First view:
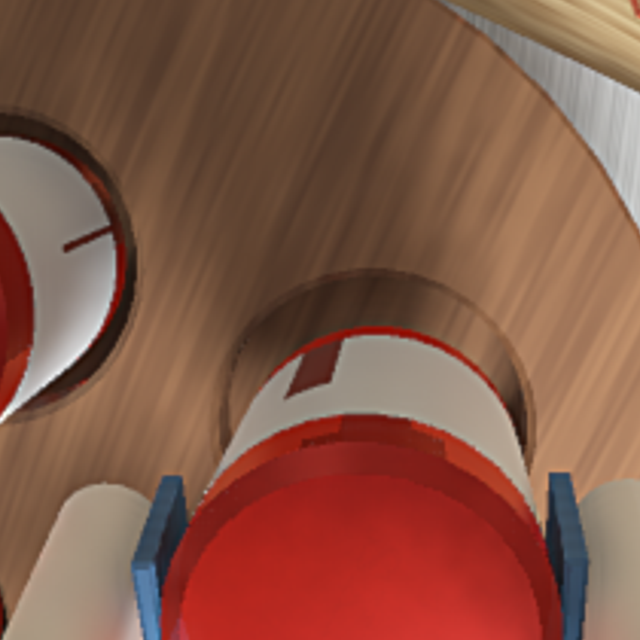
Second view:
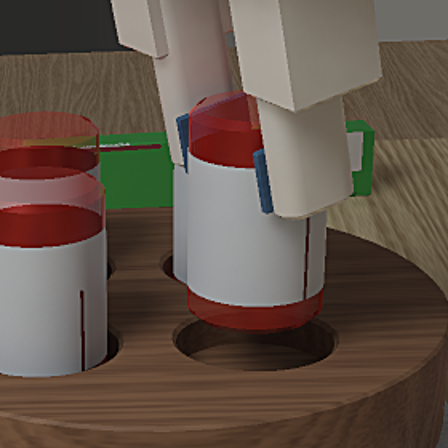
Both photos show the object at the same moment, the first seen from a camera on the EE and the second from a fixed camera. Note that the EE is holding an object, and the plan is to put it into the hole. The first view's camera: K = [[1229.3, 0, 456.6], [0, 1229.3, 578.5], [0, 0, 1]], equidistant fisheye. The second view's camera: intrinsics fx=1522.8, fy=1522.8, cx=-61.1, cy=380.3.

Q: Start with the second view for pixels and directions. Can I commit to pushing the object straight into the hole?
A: Yes. It's lined up and straight, so guide it straight in.
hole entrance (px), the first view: (372, 432)
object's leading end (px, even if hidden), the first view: (378, 458)
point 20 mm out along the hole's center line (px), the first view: (365, 477)
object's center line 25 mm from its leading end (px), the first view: (371, 526)
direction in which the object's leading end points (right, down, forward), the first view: [-0.03, -0.38, 0.92]
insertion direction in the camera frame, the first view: [-0.03, -0.38, 0.93]
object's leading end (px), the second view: (253, 310)
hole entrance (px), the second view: (254, 337)
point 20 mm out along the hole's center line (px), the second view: (256, 266)
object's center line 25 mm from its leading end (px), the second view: (256, 219)
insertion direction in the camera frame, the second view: [0.06, 0.91, 0.42]
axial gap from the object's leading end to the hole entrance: 8.3 mm
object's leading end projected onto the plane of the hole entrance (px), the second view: (253, 339)
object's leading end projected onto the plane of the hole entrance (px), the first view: (380, 440)
